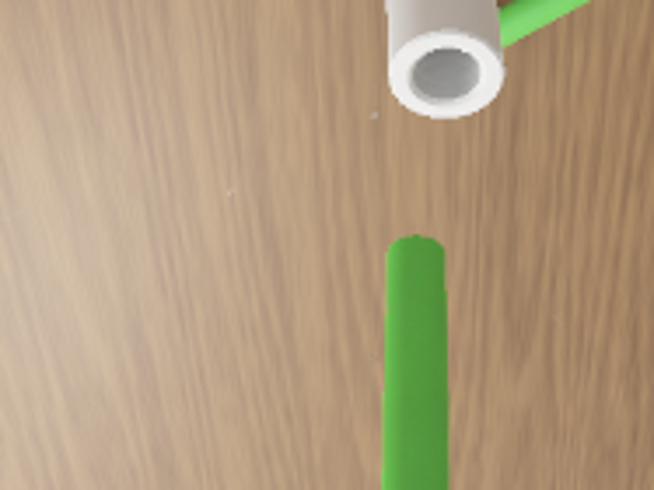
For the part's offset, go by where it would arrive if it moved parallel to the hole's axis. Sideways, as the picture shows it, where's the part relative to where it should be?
Too far left

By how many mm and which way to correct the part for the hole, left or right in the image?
4.5 mm right

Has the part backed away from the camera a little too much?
Yes

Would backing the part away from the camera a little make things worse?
Yes

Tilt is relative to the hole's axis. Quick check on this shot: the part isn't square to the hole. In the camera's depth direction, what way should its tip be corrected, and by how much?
Away from the camera, 2°

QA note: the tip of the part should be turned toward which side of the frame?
Left

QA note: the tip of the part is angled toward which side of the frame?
Right
